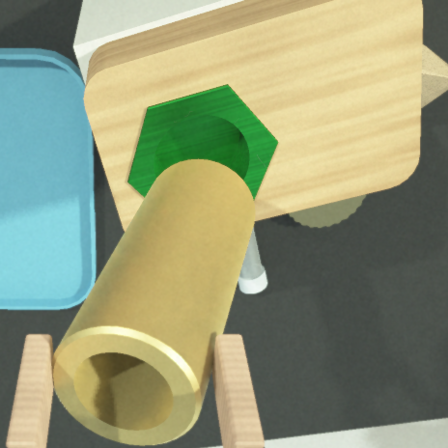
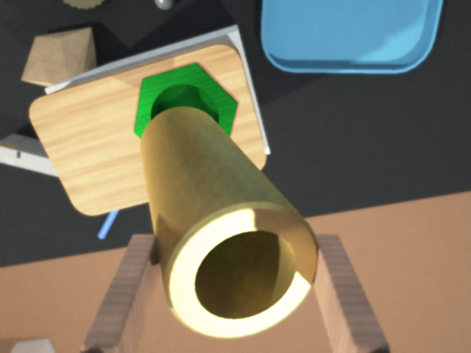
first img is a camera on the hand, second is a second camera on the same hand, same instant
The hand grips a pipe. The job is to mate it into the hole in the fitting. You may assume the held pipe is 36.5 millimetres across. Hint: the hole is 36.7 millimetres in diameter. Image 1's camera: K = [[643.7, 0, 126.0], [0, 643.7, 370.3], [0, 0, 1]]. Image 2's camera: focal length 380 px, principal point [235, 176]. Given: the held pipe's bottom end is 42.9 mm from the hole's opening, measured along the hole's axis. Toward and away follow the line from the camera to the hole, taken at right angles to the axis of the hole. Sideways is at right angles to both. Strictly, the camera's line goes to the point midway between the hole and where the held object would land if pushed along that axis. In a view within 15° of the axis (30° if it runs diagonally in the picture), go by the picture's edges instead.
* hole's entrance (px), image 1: [201, 163]
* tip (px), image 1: [200, 212]
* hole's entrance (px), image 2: [184, 118]
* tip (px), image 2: [183, 148]
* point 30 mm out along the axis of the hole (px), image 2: [177, 135]
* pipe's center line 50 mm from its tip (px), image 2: [207, 197]
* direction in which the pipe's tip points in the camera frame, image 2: [-0.28, -0.38, 0.88]
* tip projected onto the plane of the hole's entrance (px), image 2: [193, 122]
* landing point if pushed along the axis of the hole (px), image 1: [190, 158]
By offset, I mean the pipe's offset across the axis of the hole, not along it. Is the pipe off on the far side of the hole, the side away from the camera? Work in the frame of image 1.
No
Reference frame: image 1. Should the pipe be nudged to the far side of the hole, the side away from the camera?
Yes
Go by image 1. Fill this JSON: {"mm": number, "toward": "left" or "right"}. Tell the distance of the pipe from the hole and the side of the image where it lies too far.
{"mm": 3.8, "toward": "left"}
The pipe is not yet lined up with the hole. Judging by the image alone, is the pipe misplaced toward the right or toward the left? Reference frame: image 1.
Toward the left
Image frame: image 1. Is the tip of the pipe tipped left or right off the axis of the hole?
right
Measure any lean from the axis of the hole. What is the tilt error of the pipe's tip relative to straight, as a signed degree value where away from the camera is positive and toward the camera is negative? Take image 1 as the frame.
+4°
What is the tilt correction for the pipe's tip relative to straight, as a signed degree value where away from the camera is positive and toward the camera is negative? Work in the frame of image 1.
-4°
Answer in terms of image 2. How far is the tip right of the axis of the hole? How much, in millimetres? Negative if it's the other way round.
4.8
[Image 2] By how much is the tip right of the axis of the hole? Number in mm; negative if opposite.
4.8
